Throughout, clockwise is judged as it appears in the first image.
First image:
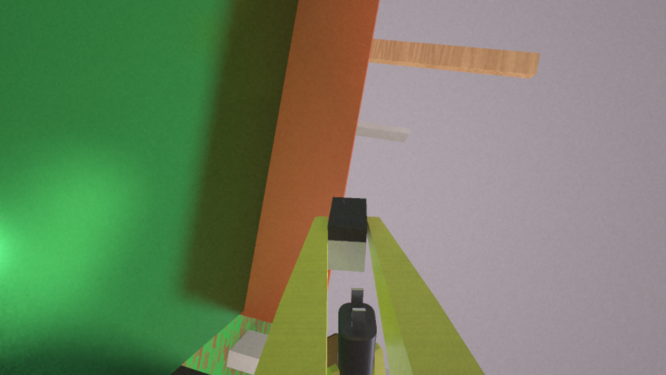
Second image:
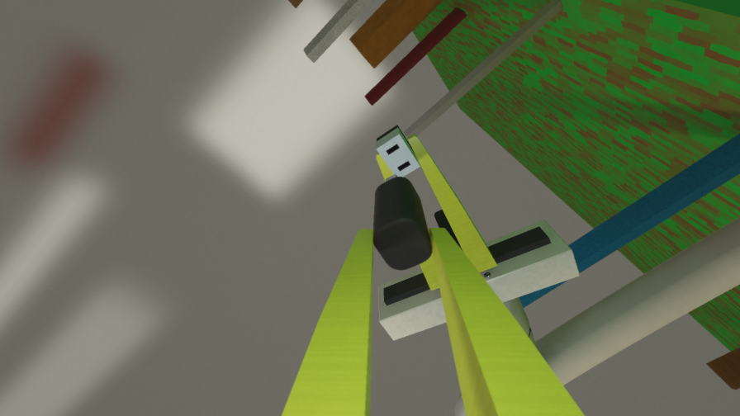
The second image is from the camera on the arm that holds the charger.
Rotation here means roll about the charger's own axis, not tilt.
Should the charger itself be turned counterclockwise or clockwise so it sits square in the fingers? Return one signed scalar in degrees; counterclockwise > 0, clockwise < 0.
29
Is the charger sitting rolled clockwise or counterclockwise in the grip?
Clockwise
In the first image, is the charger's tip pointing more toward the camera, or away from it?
Toward
